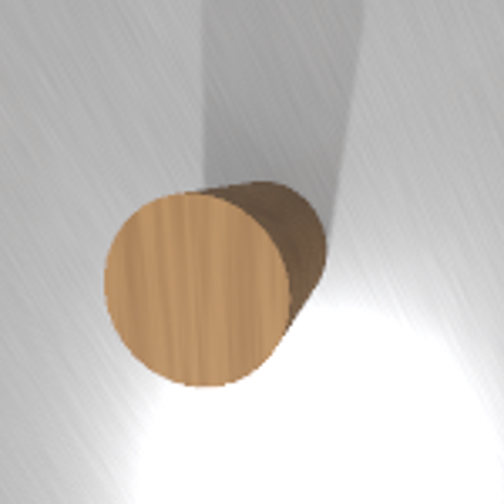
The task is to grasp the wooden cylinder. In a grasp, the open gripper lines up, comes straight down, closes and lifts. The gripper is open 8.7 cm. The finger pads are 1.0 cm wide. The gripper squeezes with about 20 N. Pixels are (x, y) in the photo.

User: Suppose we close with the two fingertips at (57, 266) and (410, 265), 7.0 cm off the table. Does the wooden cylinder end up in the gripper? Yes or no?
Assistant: Yes
